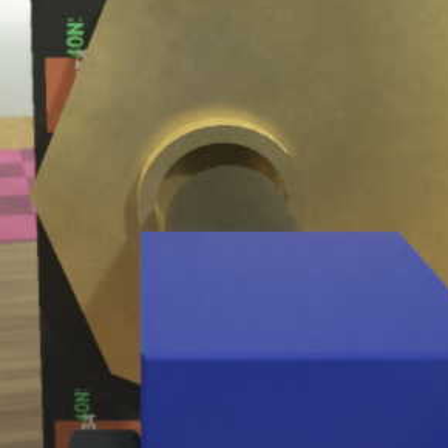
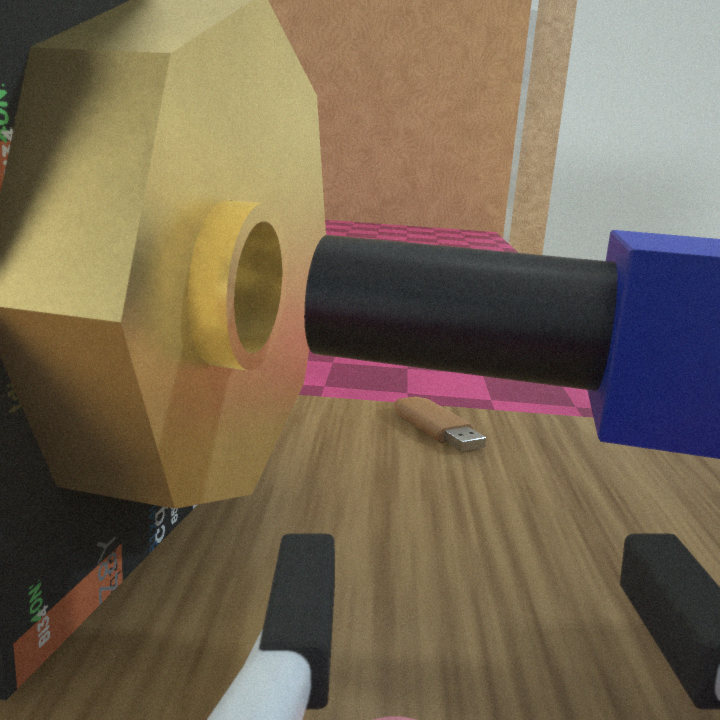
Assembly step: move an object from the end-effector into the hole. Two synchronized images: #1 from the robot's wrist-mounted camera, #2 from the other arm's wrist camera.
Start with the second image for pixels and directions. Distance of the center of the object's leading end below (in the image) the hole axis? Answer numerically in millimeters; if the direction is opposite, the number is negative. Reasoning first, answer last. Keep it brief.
Tip at (322, 295), hole at (260, 287)
Gap along the axis ≈ 14.3 mm
Pushed straight in, it lands at (260, 287)
Its miss has a component of 0.0 px up in the image
Scale that way ≈ 4.57 px/mm
Offset = 0.0 / 4.57 = 0.0 mm
So: 0.0
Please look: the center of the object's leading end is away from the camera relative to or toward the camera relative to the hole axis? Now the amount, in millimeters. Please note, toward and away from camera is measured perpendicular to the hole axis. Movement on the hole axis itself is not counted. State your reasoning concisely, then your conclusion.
The second image: tip at (322, 295), hole at (260, 287)
The first image: tip at (227, 227), hole at (221, 208)
Let g be the gap along the axis, d the offset away from the second image's camera, and s the offset downward in the second image
s ≈ 0.0 mm
In the second image it looks 13.4 mm out along the axis: 0.94 g + 0.35 d = 13.4
In the first image it looks 0.0 mm across the axis (right is positive): 0.87 d - 0.49 s = 0.0
Solving: g = 14.3 mm, d = 0.0 mm
So: 0.0 mm
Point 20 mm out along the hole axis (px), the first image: (230, 236)
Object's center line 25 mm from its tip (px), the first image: (240, 269)
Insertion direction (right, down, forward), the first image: [0.00, -0.26, 0.97]
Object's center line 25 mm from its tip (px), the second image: (437, 308)
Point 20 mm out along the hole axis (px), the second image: (348, 297)
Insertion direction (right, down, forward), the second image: [-0.97, -0.13, 0.21]
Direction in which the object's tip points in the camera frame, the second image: [-0.97, -0.13, 0.21]
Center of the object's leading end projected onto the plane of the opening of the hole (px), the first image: (221, 208)
